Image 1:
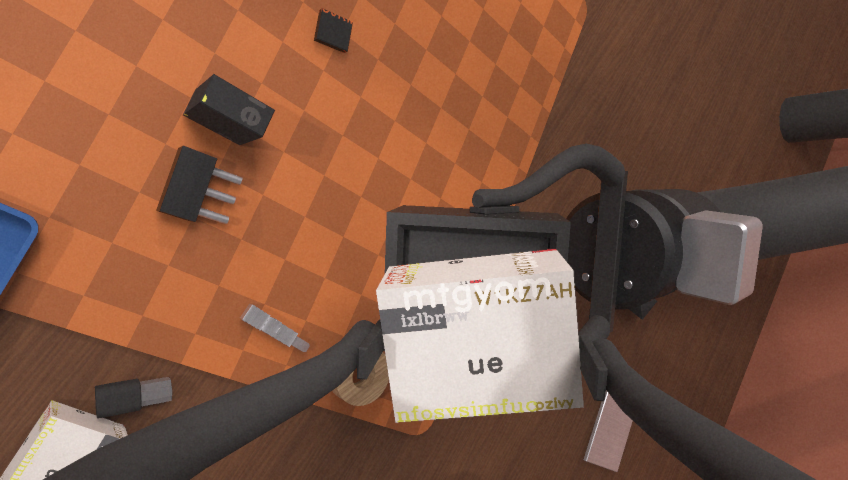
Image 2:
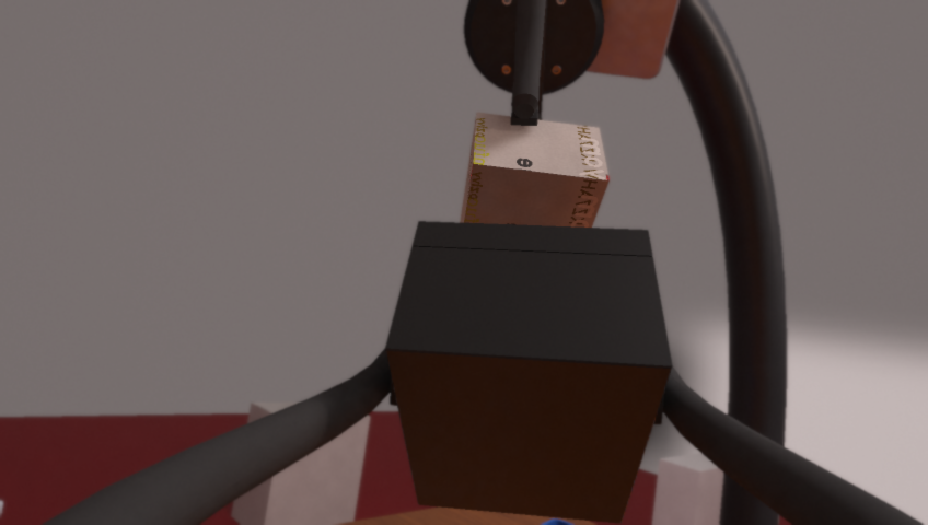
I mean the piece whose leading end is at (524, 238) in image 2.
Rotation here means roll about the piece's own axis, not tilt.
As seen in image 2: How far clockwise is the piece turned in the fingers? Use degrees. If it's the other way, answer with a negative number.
+9

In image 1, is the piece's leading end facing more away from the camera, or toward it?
Away
